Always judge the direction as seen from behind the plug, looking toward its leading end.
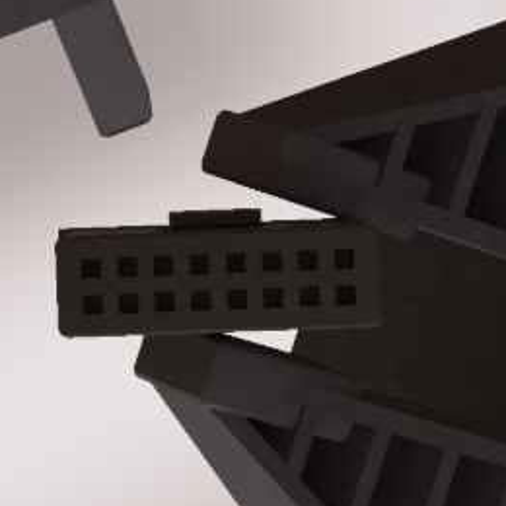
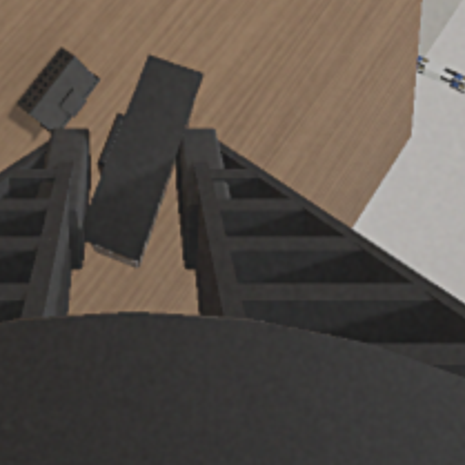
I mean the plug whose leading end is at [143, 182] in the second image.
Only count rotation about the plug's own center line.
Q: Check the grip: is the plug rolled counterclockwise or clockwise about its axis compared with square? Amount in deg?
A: 21 degrees clockwise
